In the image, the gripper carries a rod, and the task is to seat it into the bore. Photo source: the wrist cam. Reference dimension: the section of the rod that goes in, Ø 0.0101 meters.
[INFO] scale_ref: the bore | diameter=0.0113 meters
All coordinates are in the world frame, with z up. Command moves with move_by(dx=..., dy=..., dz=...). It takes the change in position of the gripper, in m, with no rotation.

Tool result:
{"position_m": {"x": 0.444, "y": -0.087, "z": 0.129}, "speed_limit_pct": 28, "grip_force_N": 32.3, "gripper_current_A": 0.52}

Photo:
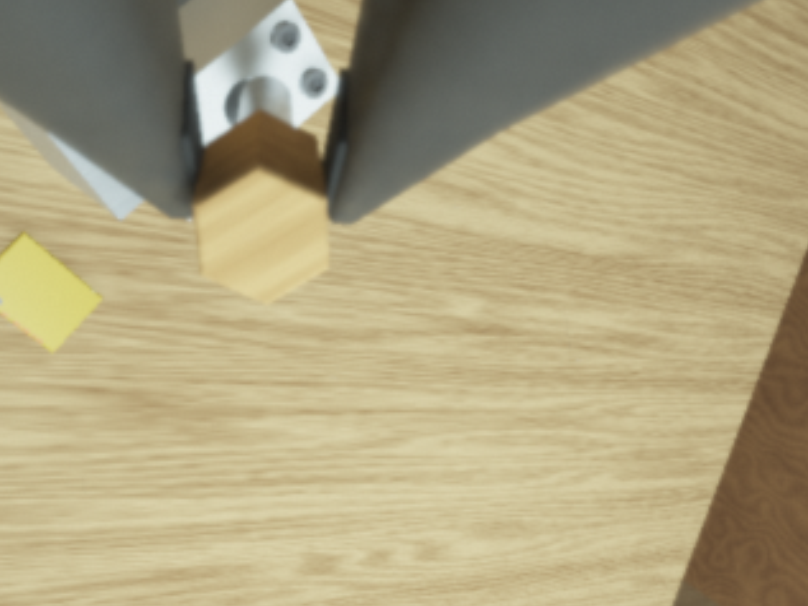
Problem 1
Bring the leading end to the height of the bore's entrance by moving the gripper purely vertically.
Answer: move_by(dx=0.000, dy=0.000, dz=-0.007)
